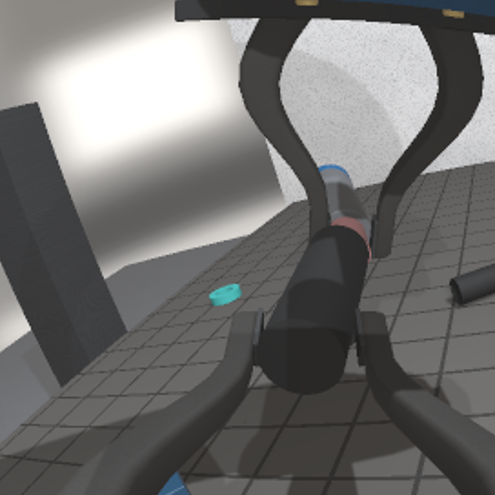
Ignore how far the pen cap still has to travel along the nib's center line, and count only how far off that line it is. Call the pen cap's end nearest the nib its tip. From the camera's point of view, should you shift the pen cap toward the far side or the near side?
The far side
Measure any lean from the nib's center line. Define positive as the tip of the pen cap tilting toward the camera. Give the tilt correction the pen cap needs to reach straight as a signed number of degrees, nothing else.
4
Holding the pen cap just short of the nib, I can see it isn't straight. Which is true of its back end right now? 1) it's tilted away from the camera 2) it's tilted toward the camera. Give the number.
2
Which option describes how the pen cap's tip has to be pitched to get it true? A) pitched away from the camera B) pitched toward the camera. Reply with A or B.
B
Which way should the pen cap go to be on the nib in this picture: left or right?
right
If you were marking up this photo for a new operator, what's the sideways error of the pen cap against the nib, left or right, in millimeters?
Left, 3.6 mm
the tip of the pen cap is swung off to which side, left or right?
right
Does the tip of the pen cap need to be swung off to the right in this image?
No.
